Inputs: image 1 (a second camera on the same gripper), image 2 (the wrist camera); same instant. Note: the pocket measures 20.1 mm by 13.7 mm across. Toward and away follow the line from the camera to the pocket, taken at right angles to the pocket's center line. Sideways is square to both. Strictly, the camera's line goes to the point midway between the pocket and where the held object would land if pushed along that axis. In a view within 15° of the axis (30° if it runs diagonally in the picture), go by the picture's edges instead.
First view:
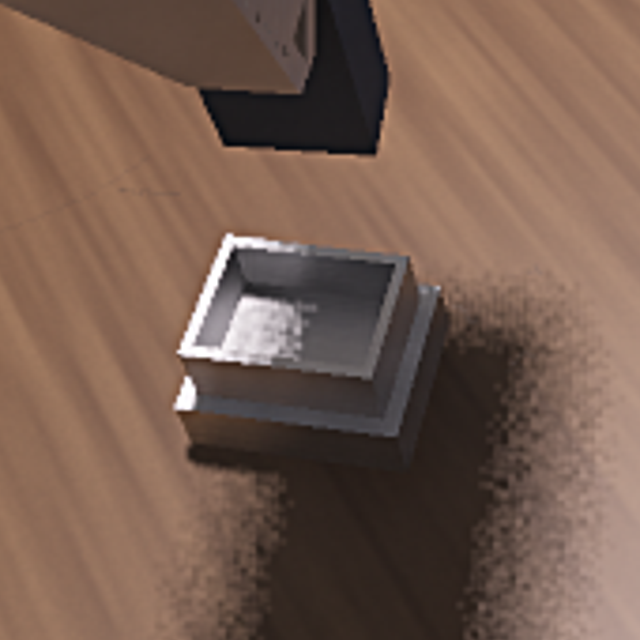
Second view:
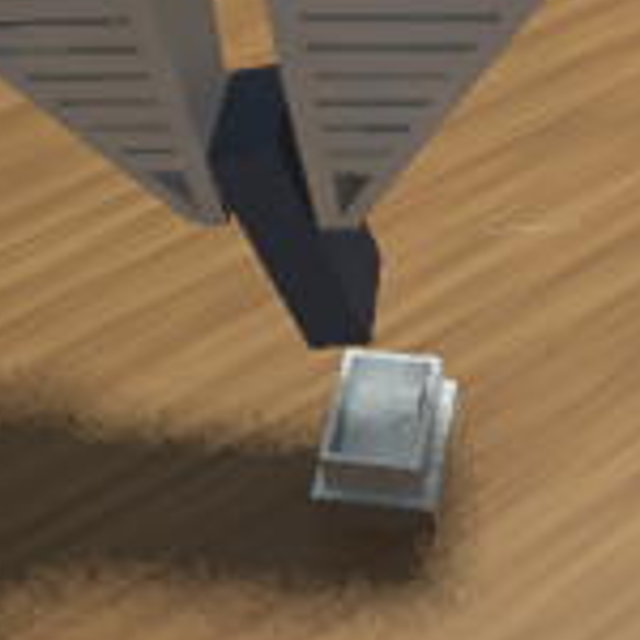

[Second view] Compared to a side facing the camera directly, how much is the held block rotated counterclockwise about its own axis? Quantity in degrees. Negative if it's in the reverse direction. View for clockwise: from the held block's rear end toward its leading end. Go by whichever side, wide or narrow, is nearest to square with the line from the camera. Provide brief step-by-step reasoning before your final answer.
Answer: Across its leading end, its midline runs from (317, 305) to (377, 299)
Square to the camera, that would run from (318, 316) to (375, 288)
So it's rolled about 27° clockwise
Answer: -27

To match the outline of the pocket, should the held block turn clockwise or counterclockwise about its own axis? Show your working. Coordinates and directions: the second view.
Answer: Across its leading end, its midline runs from (317, 305) to (377, 299)
Matched to the pocket, that would run from (317, 303) to (377, 301)
So it's rolled about 5° counterclockwise
Answer: Clockwise

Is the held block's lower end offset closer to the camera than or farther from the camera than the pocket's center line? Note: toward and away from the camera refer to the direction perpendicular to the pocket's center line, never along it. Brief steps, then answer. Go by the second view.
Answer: The second view: leading end at (347, 302), pocket at (381, 406)
The first view: leading end at (308, 112), pocket at (295, 304)
Let g be the gap along the axis, d the offset away from the second view's camera, and s the offset to the right in the second view
s ≈ -2.7 mm
In the second view it looks 14.7 mm out along the axis: 0.6 g + 0.8 d + 0.01 s = 14.7
In the first view it looks 7.3 mm across the axis (right is positive): -0.96 d + 0.28 s = 7.3
Solving: g = 35.7 mm, d = -8.4 mm
Answer: Closer

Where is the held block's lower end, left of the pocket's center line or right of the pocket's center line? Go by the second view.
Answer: Left
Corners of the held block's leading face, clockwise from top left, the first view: (241, 68), (390, 78), (376, 156), (223, 146)
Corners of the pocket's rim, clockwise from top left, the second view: (352, 355), (432, 363), (412, 461), (328, 452)
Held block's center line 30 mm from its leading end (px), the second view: (271, 150)
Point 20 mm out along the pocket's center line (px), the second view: (370, 328)
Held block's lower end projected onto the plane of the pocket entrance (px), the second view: (371, 450)
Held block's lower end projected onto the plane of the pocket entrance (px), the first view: (369, 313)

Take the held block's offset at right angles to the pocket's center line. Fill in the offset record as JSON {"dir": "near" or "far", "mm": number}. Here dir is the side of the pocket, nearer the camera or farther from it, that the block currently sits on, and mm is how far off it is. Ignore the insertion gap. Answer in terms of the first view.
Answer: {"dir": "near", "mm": 4.7}
